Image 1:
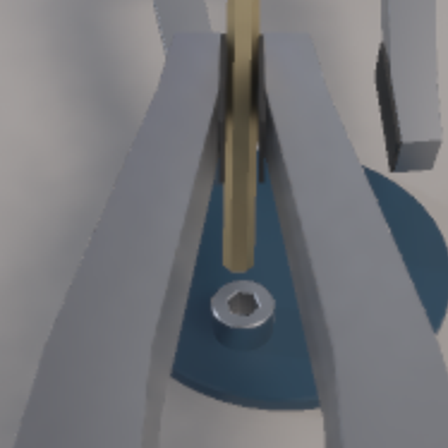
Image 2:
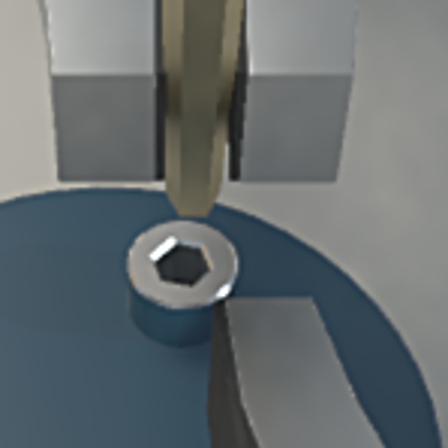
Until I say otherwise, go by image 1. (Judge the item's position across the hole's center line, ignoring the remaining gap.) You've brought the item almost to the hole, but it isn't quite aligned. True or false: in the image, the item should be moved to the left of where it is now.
False
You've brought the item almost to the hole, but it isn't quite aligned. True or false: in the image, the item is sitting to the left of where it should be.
True
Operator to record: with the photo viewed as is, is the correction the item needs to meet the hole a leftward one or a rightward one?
Rightward
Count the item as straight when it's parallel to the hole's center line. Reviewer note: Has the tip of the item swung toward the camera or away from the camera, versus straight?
The tip has swung 26° toward the camera.
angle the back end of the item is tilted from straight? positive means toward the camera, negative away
-26°
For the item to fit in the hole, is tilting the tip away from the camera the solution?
Yes
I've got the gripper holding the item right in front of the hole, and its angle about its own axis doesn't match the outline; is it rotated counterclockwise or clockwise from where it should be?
It's rotated 13° counterclockwise from where it should be.
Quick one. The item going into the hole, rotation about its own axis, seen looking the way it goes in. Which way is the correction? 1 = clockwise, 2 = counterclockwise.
1
